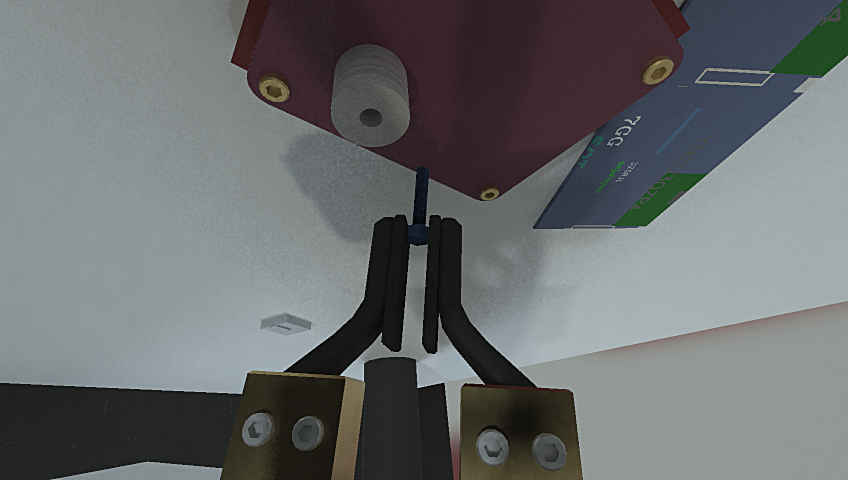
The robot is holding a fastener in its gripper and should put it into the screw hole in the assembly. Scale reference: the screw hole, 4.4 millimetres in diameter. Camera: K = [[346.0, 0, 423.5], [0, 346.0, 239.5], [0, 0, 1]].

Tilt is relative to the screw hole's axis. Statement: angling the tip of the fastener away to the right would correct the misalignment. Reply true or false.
false

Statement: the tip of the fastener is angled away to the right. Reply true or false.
true

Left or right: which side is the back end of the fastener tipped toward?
Left

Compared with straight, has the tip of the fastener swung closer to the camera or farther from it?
closer

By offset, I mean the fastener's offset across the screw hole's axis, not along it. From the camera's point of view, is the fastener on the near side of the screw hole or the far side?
The far side.

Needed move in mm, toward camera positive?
15 mm

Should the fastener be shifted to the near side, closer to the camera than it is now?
Yes

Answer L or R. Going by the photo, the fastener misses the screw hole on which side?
R

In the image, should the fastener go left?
Yes
